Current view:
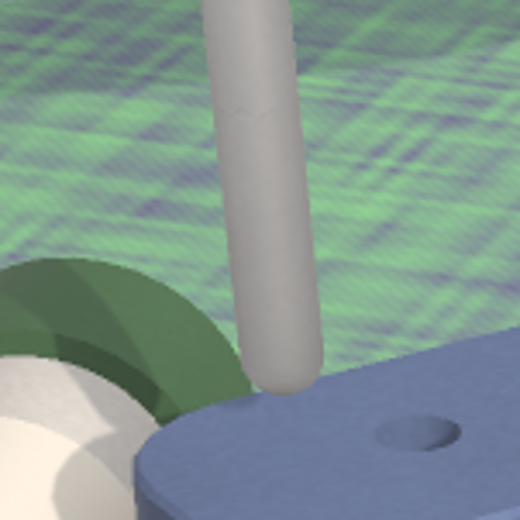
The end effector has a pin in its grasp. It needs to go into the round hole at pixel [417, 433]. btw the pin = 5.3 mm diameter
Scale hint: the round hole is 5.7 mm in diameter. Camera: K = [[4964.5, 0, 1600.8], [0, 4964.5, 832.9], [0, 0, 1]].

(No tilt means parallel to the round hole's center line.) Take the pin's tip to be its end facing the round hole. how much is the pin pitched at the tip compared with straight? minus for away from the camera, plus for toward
-1.8°

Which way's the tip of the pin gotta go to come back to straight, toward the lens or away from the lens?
Toward

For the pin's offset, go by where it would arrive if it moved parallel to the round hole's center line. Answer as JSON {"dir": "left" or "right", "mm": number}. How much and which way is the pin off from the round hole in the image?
{"dir": "left", "mm": 8.2}
